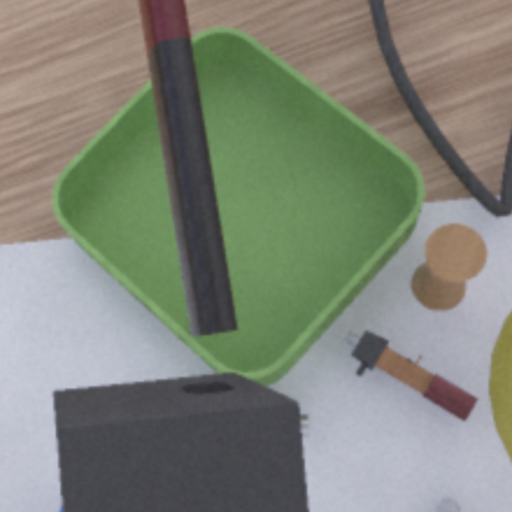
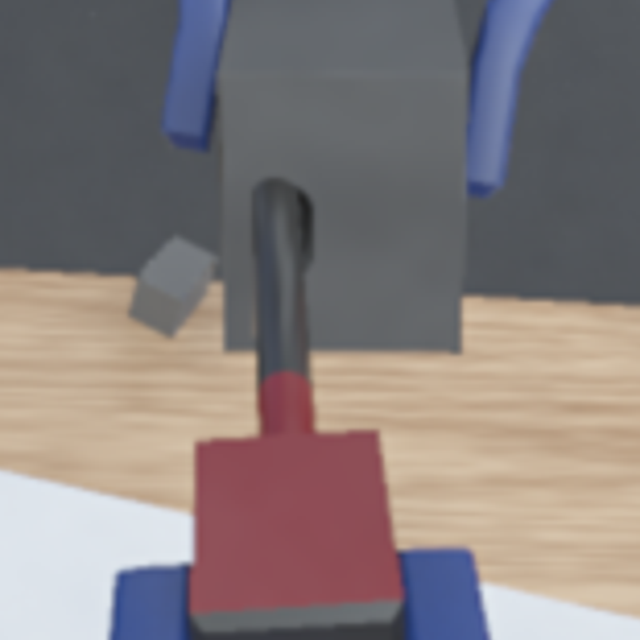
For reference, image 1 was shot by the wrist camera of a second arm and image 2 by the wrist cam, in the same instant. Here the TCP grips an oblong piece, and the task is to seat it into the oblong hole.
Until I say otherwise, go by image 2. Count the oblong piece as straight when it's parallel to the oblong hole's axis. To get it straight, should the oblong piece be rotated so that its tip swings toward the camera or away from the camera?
Away from the camera
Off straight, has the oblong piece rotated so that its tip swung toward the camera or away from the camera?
Toward the camera
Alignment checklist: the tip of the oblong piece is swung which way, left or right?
left
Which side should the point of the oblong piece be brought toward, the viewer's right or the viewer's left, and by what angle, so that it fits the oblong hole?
The viewer's right, 4°
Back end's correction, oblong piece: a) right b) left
b
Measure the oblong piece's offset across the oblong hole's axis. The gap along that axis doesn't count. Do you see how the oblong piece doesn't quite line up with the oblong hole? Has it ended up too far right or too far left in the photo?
It's ended up too far left.
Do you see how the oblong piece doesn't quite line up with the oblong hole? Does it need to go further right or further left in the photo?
It needs to go further right.
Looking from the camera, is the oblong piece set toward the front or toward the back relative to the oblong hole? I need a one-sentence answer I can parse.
It is set toward the front.
